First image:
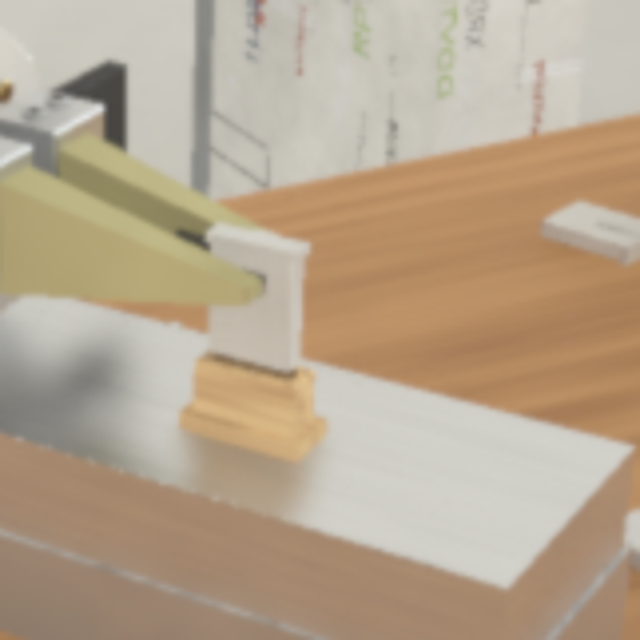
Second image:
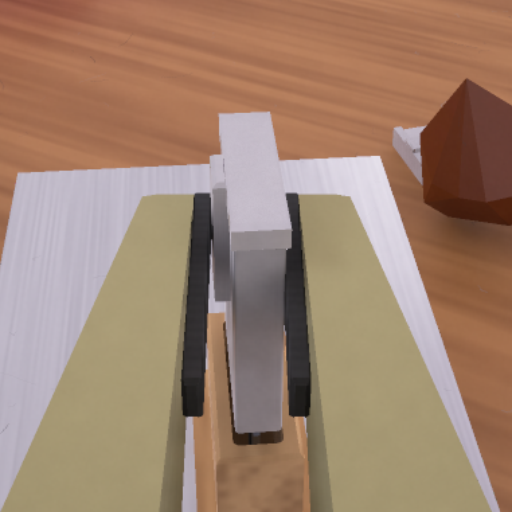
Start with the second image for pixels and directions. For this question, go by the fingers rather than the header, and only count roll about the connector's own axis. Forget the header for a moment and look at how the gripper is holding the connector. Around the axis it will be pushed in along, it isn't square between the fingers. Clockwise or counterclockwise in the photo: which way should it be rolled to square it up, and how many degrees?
clockwise, 4 degrees
